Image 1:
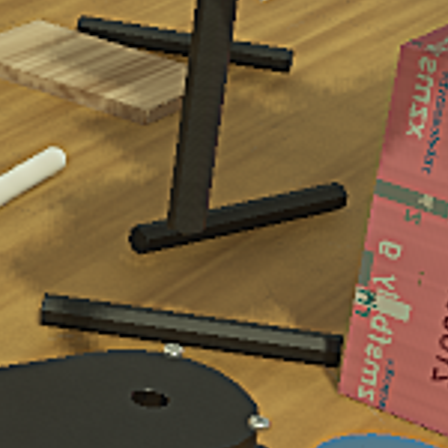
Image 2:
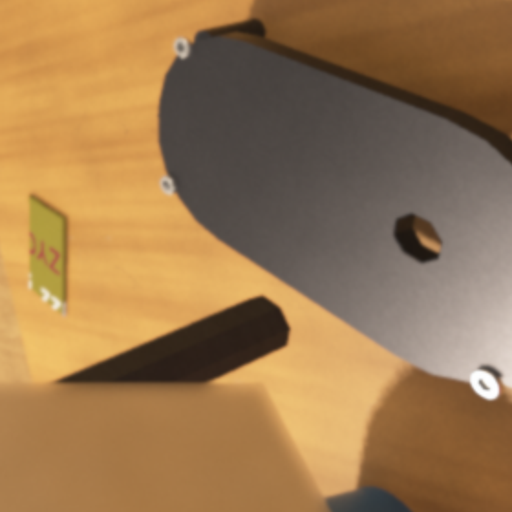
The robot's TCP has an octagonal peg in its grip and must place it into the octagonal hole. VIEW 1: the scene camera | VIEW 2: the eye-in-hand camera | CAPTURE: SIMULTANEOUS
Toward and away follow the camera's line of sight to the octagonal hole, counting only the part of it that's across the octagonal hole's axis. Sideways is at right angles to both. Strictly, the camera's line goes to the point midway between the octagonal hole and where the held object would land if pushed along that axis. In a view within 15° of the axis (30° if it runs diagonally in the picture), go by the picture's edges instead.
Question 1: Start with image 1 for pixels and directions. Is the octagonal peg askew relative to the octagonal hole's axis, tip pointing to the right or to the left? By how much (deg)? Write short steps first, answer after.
Tip at (185, 227)
30 mm back along its center line: (207, 70)
If it were straight, that would be at (207, 70)
The difference has a component of 0.0 px to the right
At about 5.79 px/mm, that's 0.0 / 5.79 = 0.0 mm
Its tail end leans asin(0.0 / 30) = 0° that way
Answer: 0°
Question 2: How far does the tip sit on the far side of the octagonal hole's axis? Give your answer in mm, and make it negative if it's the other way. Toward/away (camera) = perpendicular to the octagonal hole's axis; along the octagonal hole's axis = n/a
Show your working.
Image 1: tip at (185, 227), octagonal hole at (149, 398)
Image 2: tip at (269, 321), octagonal hole at (416, 238)
Let g be the gap along the axis, d the offset away from image 1's camera, and s the offset to the right in image 1
s ≈ 2.2 mm
In image 1 it looks 31.5 mm out along the axis: 0.88 g + 0.47 d = 31.5
In image 2 it looks 20.8 mm out along the axis: 0.63 g - 0.77 d - 0.08 s = 20.8
Solving: g = 35.0 mm, d = 1.4 mm
Answer: 1.4
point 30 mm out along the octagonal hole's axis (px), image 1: (169, 253)
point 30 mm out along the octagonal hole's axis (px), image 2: (279, 297)
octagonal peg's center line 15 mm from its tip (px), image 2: (184, 358)
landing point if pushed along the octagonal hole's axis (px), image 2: (433, 248)
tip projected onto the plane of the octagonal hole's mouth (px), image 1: (162, 396)
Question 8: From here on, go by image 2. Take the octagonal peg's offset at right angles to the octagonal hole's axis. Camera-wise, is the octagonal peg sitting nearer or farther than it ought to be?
nearer
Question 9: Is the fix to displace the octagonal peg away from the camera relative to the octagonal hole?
Yes
